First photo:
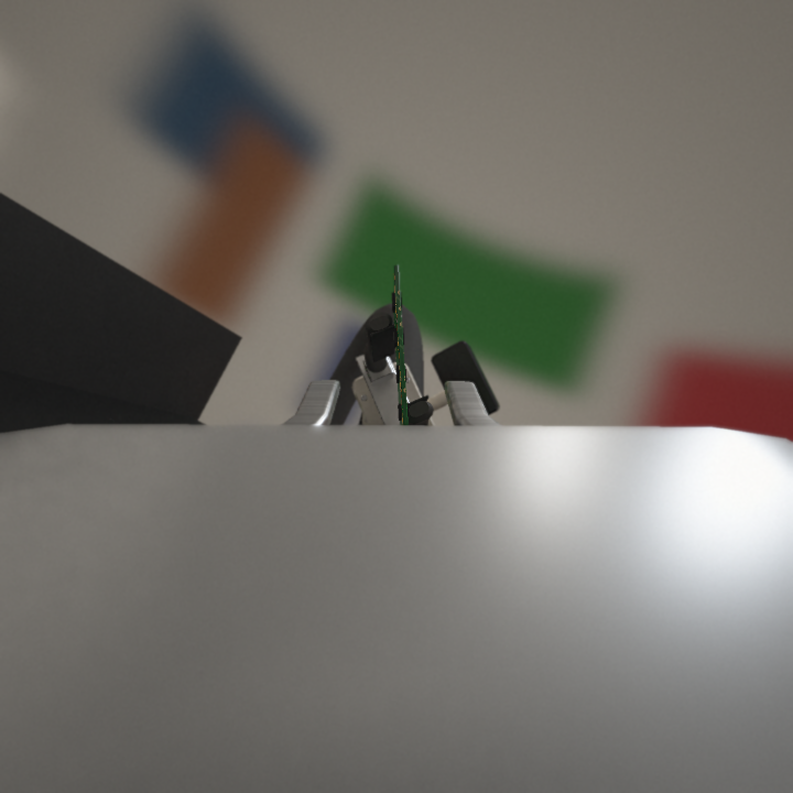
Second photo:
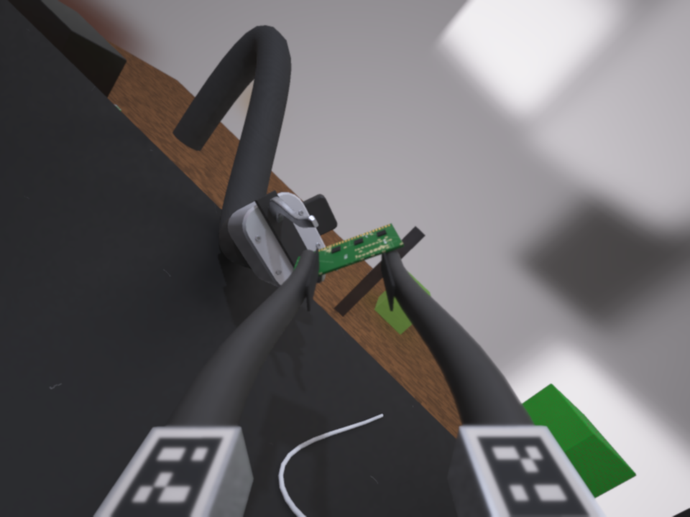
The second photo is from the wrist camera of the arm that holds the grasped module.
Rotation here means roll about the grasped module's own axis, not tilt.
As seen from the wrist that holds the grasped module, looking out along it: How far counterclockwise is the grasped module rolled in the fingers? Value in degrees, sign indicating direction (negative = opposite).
21
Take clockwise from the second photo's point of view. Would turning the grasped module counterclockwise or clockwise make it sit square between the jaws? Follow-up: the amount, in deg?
Clockwise, 21°
